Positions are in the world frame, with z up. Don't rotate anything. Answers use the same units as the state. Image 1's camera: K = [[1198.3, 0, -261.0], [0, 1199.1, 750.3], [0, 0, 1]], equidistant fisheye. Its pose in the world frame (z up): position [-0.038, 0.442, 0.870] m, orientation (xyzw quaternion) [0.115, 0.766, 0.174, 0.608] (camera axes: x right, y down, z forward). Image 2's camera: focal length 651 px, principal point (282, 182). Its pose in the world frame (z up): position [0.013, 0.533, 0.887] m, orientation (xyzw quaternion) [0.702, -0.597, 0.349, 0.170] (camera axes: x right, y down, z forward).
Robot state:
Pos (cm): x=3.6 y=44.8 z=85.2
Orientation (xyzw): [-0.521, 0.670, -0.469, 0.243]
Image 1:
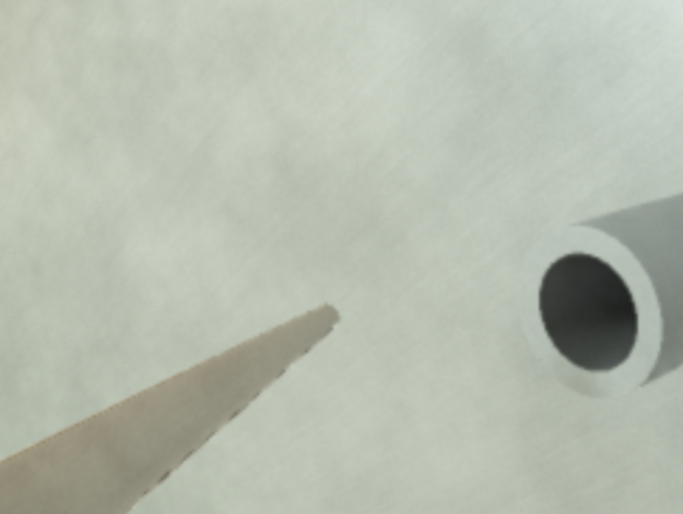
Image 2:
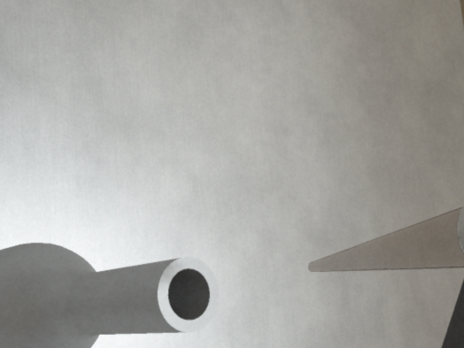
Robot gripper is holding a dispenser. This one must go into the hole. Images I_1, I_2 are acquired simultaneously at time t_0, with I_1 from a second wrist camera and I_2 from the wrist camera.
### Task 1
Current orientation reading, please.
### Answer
[-0.521, 0.670, -0.469, 0.243]

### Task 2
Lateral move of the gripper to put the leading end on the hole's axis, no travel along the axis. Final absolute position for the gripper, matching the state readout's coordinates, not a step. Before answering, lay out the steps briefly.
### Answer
Now at x=3.6 y=44.8 z=85.2
Move by x=-0.5 y=0.7 z=0.0
x: 3.6 - 0.5 = 3.1
y: 44.8 + 0.7 = 45.5
z: 85.2 + 0.0 = 85.2
So: x=3.1 y=45.5 z=85.2

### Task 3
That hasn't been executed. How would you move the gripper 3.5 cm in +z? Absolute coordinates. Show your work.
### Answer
Now at x=3.6 y=44.8 z=85.2
Move by x=0.0 y=0.0 z=3.5
x: 3.6 + 0.0 = 3.6
y: 44.8 + 0.0 = 44.8
z: 85.2 + 3.5 = 88.7
So: x=3.6 y=44.8 z=88.7
